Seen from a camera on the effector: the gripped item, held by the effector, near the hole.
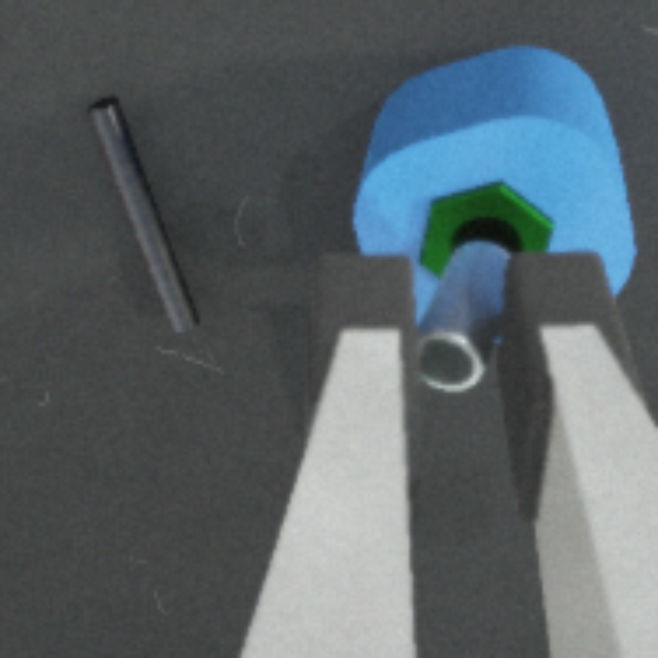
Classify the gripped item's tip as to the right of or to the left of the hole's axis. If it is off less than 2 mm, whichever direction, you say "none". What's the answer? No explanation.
none

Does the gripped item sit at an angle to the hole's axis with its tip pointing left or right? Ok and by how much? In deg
13° right

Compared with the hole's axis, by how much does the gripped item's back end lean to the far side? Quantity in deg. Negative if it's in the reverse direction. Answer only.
5

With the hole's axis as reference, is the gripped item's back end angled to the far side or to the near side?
Far side
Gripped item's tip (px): (484, 271)
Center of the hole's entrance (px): (486, 247)
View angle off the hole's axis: 32°
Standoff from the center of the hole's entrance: 5.8 mm
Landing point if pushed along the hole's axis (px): (485, 245)
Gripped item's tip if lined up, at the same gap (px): (484, 273)
